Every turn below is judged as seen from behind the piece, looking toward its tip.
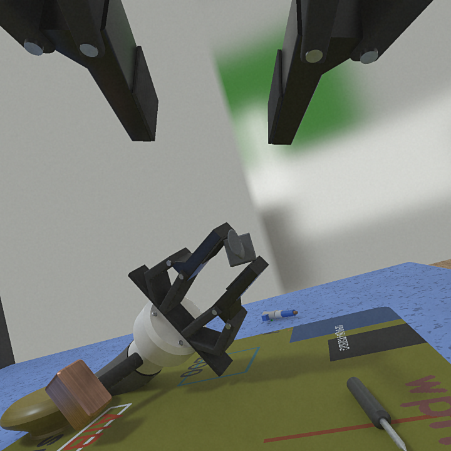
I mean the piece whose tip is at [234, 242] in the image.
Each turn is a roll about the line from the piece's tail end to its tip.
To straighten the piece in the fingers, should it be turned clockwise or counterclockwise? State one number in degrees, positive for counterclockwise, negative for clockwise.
-29
